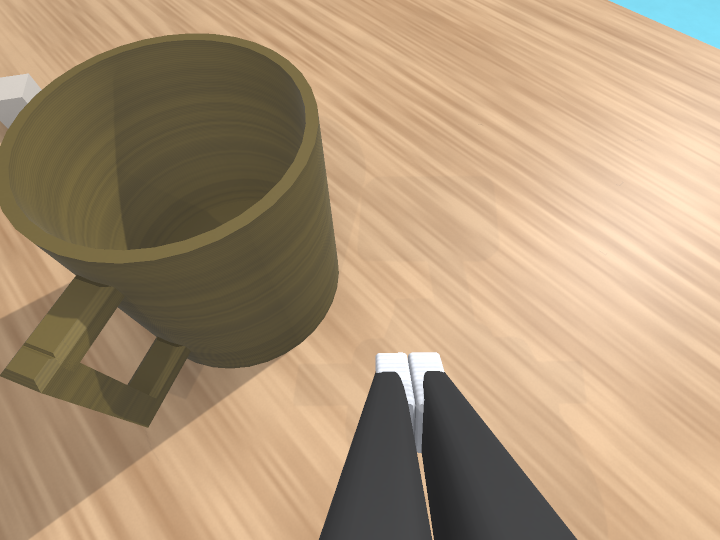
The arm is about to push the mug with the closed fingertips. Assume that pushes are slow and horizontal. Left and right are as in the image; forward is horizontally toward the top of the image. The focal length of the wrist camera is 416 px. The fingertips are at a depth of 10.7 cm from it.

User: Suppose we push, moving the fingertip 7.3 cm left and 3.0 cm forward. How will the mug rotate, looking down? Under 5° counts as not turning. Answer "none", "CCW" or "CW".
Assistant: CW
